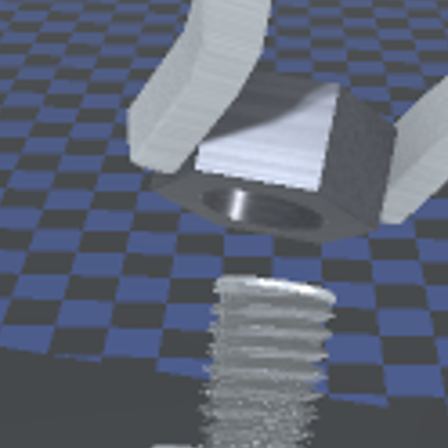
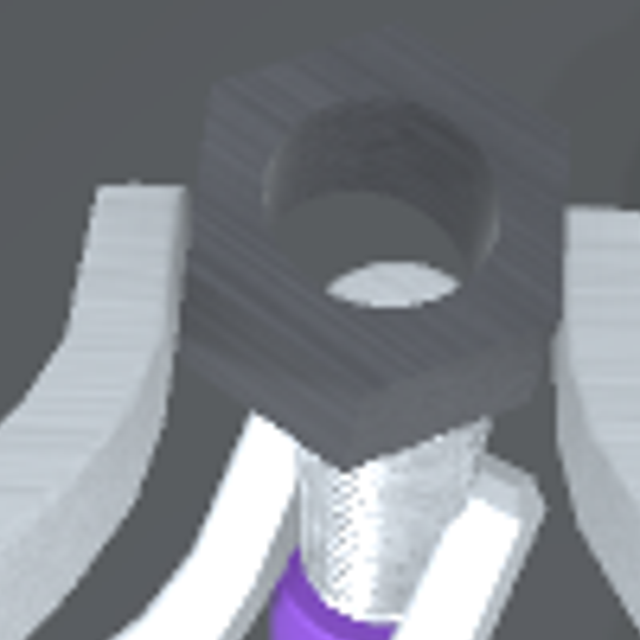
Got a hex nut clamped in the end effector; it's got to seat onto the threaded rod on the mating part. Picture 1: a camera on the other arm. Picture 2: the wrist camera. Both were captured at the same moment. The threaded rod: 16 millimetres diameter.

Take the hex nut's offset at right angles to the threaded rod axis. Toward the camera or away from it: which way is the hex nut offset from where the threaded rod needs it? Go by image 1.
Toward
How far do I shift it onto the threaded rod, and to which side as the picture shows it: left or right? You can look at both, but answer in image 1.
2.9 mm to the right
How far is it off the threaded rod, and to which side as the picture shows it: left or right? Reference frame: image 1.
2.9 mm to the left
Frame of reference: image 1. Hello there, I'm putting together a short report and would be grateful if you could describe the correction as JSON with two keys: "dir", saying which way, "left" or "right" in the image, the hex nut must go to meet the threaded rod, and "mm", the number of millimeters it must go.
{"dir": "right", "mm": 2.9}
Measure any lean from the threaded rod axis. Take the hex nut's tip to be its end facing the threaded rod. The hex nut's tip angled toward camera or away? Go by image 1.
toward
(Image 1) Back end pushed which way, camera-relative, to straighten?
Toward the camera.
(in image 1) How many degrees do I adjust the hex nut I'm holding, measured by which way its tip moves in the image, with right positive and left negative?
4°
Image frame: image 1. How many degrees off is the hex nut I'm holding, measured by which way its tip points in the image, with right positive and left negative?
-4°
